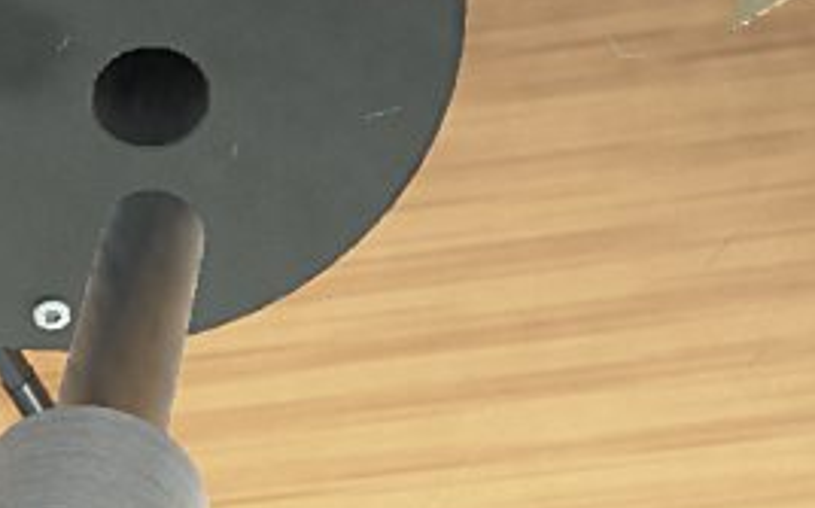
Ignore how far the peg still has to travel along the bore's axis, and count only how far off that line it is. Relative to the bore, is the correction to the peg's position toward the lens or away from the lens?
Toward the lens
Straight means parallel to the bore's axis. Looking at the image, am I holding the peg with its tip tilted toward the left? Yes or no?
No
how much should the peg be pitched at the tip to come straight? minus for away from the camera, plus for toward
+9°
